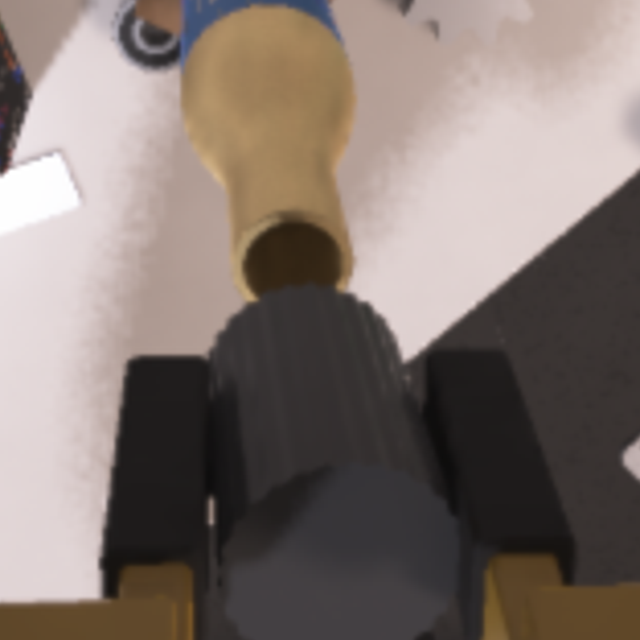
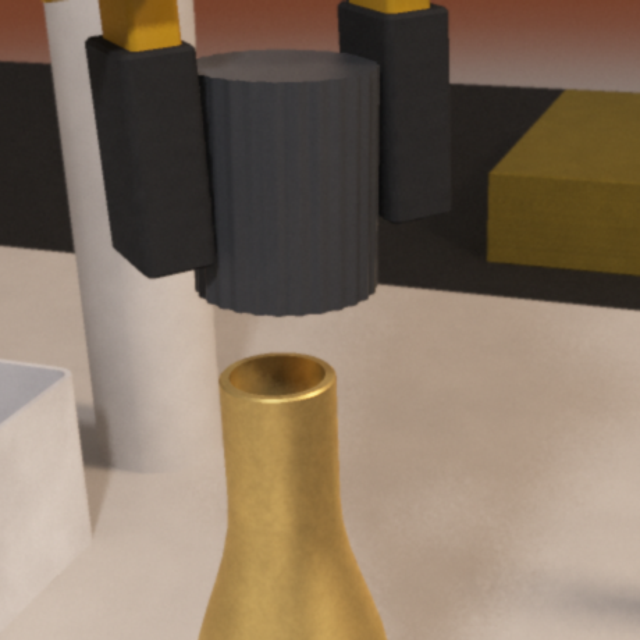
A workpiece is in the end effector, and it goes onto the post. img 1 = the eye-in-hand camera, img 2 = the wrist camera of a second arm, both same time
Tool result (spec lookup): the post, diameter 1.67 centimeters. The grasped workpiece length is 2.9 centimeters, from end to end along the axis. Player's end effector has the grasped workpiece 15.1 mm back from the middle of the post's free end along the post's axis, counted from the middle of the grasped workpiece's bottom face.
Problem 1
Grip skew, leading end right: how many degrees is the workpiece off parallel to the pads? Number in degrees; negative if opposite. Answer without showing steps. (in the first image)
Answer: -4
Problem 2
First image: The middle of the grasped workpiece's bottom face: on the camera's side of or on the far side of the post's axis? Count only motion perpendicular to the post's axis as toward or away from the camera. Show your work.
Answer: The first image: leading end at (303, 372), post at (293, 266)
The second image: leading end at (286, 285), post at (277, 374)
Let g be the gap along the axis, d the offset away from the first image's camera, and s the offset to the right in the first image
s ≈ -0.7 mm
In the first image it looks 12.3 mm out along the axis: 0.55 g + 0.83 d = 12.3
In the second image it looks 11.9 mm out along the axis: 0.91 g - 0.36 d + 0.21 s = 11.9
Solving: g = 15.1 mm, d = 4.8 mm
So: Far side
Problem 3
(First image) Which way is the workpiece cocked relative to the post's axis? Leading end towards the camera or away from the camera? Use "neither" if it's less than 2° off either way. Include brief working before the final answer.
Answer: If it were straight, the workpiece would be seen about 38° from end-on
It's seen about 38° from end-on
Its tail end leans 38 - 38 = 0°
So: neither
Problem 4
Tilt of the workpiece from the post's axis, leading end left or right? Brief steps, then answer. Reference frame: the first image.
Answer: Leading end at (303, 372)
20 mm back along its center line: (328, 497)
If it were straight, that would be at (321, 499)
The difference has a component of 7.4 px right
At about 9.52 px/mm, that's 7.4 / 9.52 = 0.8 mm
Its tail end leans asin(0.8 / 20) = 2° that way, so its leading end points left
So: Left
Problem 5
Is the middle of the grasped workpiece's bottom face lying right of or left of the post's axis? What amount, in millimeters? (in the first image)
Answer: Left, 0.7 mm
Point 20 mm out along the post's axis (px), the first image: (307, 365)
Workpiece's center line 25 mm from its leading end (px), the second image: (283, 96)
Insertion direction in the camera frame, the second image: [0.02, 0.91, 0.42]
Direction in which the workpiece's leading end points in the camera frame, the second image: [0.00, 0.92, 0.39]
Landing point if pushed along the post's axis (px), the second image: (291, 387)
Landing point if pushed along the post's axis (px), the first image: (292, 297)
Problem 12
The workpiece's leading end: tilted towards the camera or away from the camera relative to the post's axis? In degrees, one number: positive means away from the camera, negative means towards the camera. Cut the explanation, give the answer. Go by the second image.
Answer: -1
